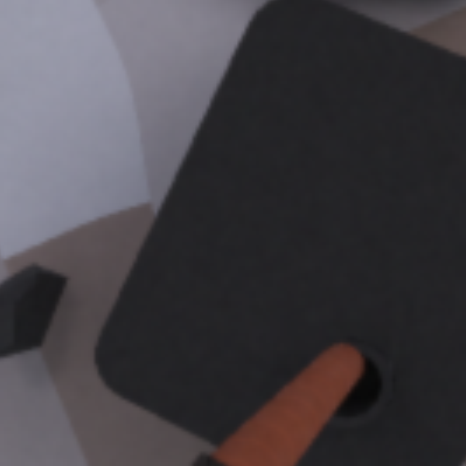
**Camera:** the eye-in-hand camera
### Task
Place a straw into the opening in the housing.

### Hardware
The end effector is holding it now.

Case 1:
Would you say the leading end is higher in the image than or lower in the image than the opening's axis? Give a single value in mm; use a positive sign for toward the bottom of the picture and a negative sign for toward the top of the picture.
-4.6
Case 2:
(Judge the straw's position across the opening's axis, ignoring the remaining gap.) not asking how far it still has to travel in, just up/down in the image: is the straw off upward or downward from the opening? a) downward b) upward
b
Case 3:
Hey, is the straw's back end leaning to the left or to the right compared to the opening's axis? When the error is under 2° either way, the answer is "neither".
neither
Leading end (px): (341, 365)
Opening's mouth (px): (346, 384)
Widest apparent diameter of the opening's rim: 70 px
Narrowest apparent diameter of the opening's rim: 66 px
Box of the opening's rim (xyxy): [312, 351, 381, 417]
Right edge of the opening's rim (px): (381, 386)
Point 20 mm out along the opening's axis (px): (335, 395)
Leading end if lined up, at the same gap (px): (341, 389)
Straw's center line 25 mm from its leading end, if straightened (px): (325, 378)
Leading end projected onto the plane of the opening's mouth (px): (346, 361)
